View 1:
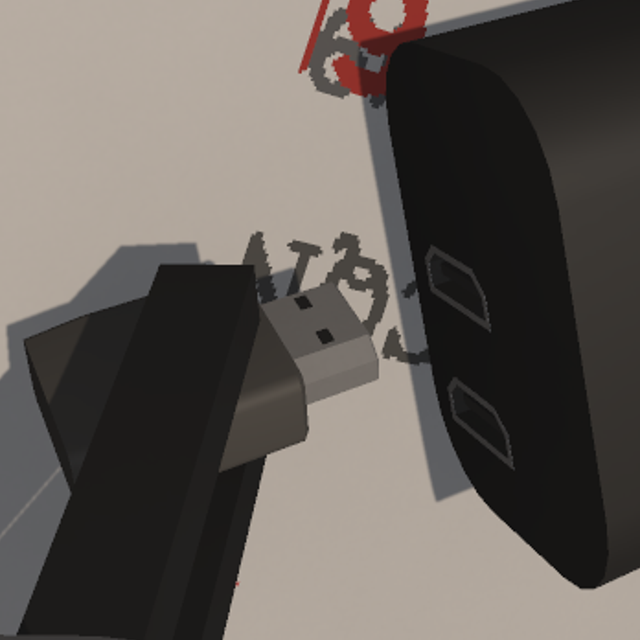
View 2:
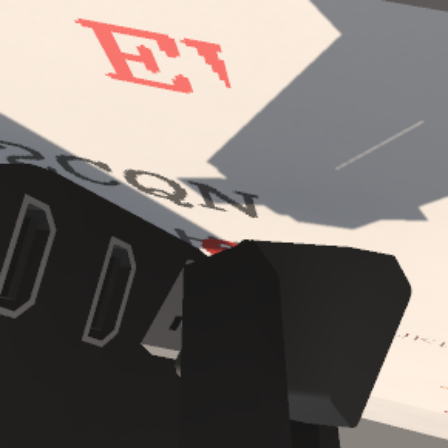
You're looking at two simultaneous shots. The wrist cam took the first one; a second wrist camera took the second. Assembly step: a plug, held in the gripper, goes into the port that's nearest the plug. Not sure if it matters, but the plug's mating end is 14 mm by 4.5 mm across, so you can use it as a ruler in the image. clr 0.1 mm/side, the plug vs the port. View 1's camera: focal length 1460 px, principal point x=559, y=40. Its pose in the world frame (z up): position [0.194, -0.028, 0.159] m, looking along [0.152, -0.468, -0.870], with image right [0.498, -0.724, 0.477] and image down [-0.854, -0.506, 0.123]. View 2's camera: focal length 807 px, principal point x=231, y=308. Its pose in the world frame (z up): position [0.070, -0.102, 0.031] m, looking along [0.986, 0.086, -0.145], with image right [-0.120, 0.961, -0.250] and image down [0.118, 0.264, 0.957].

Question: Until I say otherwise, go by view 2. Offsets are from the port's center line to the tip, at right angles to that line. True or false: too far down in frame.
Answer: True
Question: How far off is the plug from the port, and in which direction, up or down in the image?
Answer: 1.0 mm down
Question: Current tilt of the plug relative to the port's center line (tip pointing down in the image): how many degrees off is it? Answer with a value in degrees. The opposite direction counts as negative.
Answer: 0
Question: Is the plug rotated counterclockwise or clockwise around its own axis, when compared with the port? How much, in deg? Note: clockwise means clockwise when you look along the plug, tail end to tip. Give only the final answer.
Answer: 19° clockwise
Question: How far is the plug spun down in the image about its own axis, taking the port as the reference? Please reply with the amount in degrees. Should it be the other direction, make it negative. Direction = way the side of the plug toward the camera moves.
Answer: -19
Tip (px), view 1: x=352, y=323
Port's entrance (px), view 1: x=455, y=283
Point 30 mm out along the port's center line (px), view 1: x=191, y=372
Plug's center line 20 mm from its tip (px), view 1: x=168, y=385
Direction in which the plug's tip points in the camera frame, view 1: [0.87, -0.23, 0.44]
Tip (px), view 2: x=171, y=310
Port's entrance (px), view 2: x=112, y=294
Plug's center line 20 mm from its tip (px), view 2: x=290, y=327
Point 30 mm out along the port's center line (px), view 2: x=275, y=317
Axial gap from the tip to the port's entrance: 12.7 mm
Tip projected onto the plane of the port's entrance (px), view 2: x=109, y=300
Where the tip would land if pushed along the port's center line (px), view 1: x=459, y=287
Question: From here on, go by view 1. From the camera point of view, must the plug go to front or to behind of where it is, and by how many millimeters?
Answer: To behind, 0.9 mm
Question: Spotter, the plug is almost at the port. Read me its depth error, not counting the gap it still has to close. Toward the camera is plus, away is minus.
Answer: +0.9 mm
